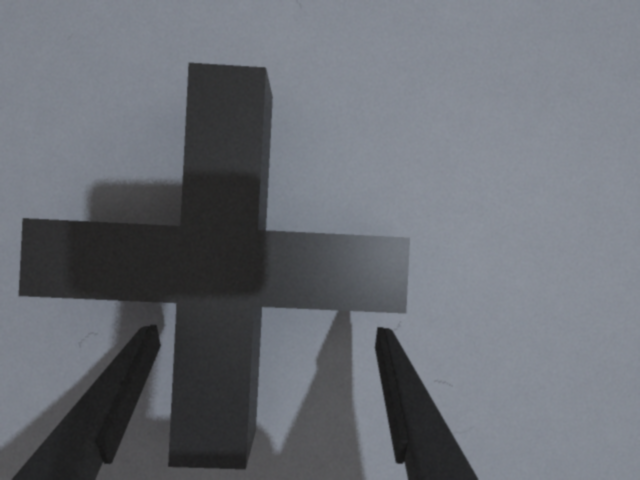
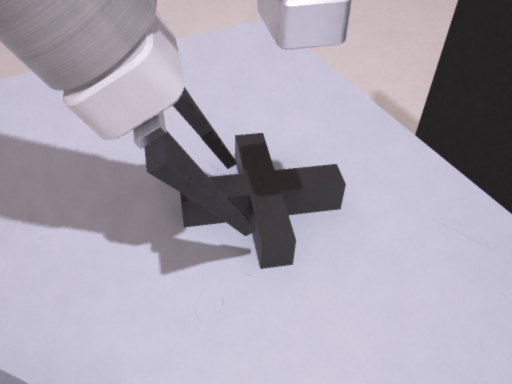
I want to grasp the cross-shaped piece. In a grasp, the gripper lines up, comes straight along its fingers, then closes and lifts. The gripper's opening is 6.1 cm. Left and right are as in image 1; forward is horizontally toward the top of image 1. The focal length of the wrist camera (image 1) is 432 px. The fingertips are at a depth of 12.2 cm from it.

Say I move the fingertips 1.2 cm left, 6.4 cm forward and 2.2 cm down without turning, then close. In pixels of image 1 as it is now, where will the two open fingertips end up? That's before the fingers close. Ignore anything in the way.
(144, 126) and (328, 130)

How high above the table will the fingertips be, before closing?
0.9 cm

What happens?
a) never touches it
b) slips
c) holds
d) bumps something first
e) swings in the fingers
c
